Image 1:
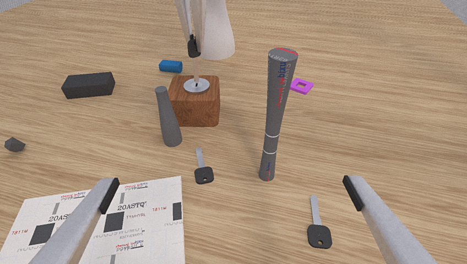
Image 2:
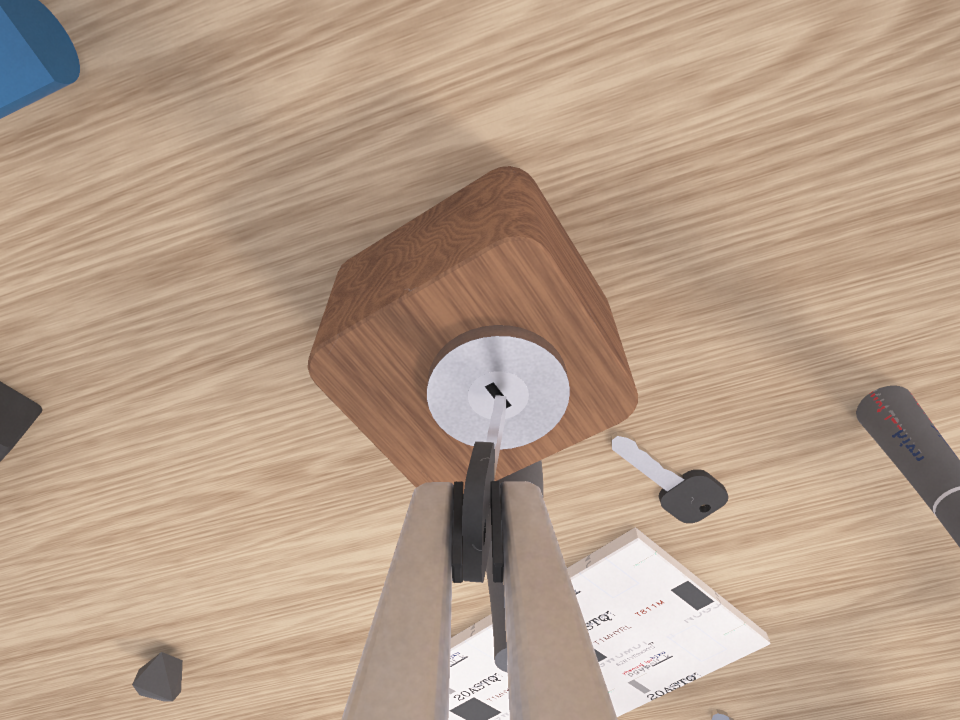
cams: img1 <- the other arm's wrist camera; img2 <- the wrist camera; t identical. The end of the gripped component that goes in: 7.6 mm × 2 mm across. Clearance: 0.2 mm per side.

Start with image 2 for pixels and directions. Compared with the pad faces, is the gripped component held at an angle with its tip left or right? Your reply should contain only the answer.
Right
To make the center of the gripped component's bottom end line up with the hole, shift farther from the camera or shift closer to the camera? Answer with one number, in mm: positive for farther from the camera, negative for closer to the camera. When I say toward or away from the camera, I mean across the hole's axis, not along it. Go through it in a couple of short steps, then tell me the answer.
Image 2: tip at (501, 401), hole at (498, 396)
Image 1: tip at (197, 82), hole at (196, 84)
Let g be the gap along the axis, d the offset away from image 2's camera, and s the offset to the right in image 2
s ≈ 0.7 mm
In image 2 it looks 1.1 mm out along the axis: 0.61 g + 0.79 d = 1.1
In image 1 it looks 2.1 mm out along the axis: 0.84 g - 0.41 d - 0.35 s = 2.1
Solving: g = 2.5 mm, d = -0.6 mm
Final answer: 0.6
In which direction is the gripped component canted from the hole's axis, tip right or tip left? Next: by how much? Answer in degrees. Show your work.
Tip at (501, 401)
50 mm back along its center line: (472, 545)
If it were straight, that would be at (512, 594)
The difference has a component of 36.8 px left
At about 6.39 px/mm, that's 36.8 / 6.39 = 5.8 mm
Its rear end leans asin(5.8 / 50) = 7° that way, so its tip points right
Final answer: 7° right
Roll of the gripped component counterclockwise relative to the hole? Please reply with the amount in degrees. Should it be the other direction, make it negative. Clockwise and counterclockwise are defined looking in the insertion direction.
-32
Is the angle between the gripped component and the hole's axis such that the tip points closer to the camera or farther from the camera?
Farther
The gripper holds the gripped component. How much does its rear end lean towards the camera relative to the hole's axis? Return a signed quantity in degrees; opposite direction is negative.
12
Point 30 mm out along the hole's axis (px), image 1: (193, 62)
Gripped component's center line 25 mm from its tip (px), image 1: (195, 62)
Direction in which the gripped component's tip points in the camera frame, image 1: [0.00, 0.87, 0.50]
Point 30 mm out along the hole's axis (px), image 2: (503, 494)
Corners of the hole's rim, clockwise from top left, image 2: (484, 386), (493, 381), (512, 405), (503, 410)
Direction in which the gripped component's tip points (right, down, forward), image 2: [0.11, -0.39, 0.92]
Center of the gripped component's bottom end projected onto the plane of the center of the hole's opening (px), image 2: (501, 394)
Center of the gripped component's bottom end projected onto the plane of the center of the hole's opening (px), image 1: (197, 84)
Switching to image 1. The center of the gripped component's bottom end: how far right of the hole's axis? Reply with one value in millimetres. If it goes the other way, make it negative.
0.9
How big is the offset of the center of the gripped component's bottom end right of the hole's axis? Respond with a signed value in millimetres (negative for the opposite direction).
0.9
